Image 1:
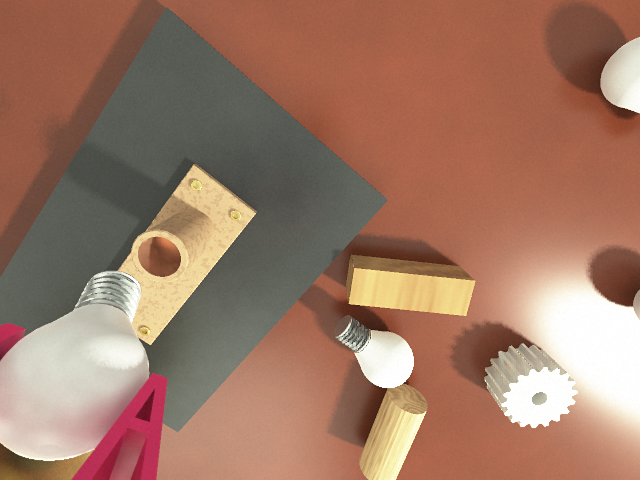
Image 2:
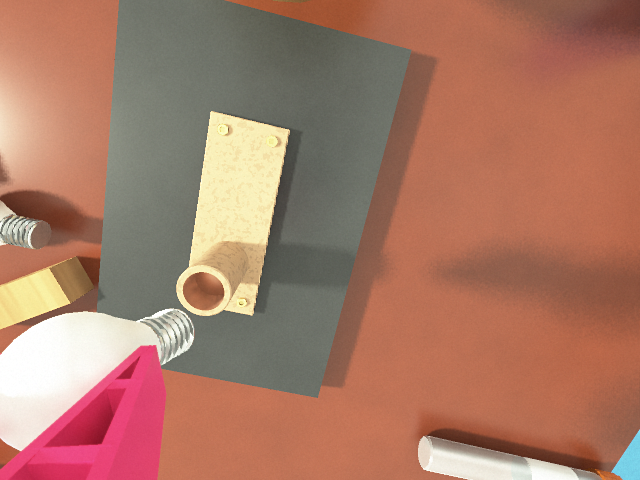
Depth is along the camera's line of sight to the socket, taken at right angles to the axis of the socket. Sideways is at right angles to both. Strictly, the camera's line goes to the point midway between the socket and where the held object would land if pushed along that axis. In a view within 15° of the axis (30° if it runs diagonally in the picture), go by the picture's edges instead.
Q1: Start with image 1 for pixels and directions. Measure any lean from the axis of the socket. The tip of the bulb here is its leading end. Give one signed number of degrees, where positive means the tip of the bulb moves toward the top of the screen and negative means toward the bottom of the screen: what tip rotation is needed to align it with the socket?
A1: -20
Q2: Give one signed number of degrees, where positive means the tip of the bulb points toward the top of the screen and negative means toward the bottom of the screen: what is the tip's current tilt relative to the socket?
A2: 20
